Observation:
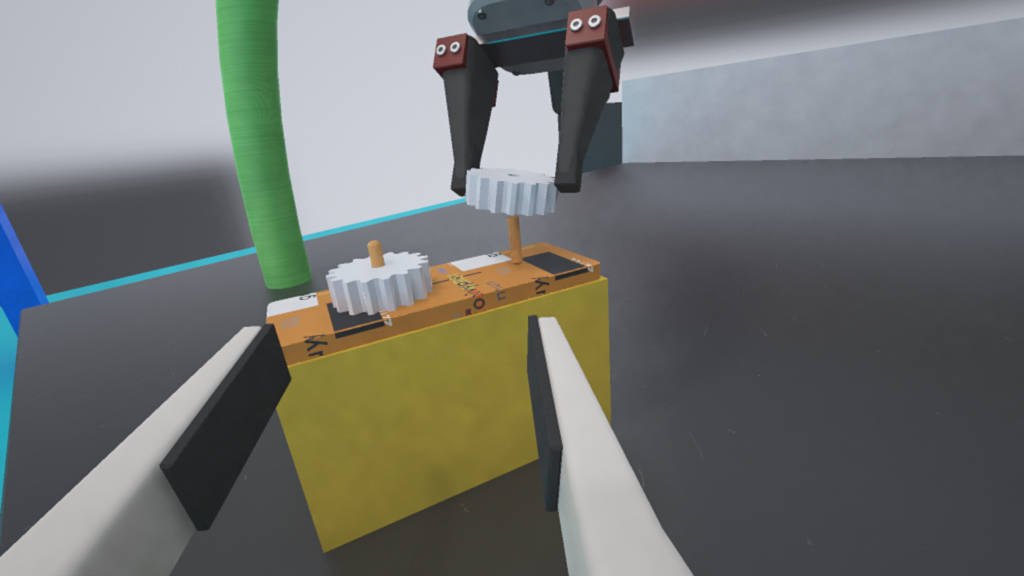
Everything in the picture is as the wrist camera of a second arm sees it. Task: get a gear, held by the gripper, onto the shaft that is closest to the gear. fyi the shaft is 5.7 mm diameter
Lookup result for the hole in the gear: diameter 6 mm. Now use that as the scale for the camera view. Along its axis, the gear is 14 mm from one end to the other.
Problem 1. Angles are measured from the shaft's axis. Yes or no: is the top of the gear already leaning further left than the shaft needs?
no
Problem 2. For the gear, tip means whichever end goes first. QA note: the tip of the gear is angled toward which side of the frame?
Left
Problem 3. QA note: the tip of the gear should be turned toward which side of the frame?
Right
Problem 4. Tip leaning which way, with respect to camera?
Away from the camera.
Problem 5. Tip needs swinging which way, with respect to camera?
Toward the camera.
